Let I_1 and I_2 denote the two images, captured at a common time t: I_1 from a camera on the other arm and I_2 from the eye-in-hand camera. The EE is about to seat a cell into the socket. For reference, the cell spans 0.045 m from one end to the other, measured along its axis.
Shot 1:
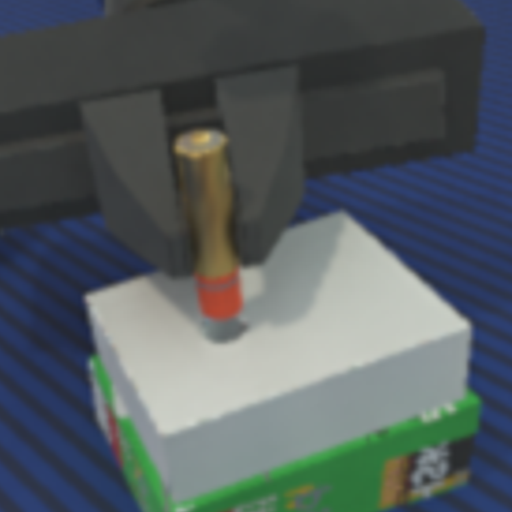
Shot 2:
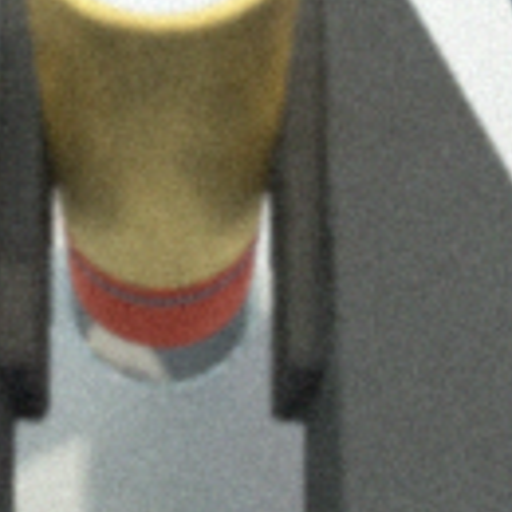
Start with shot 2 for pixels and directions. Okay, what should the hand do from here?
It's lined up and straight, so push it straight in.
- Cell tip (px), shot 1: [221, 307]
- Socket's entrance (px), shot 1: [224, 328]
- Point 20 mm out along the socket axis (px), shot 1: [215, 260]
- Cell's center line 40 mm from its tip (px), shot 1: [202, 158]
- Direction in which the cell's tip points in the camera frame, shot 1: [0.17, 0.75, 0.64]
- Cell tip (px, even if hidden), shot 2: [161, 260]
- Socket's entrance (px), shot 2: [162, 292]
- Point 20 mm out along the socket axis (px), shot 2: [161, 181]
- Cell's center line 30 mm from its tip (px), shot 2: [162, 48]
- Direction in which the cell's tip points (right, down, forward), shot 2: [-0.01, 0.40, 0.92]
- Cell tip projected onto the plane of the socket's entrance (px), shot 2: [162, 291]
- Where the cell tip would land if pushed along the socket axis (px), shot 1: [224, 328]
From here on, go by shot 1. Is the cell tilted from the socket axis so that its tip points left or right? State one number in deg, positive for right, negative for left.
0
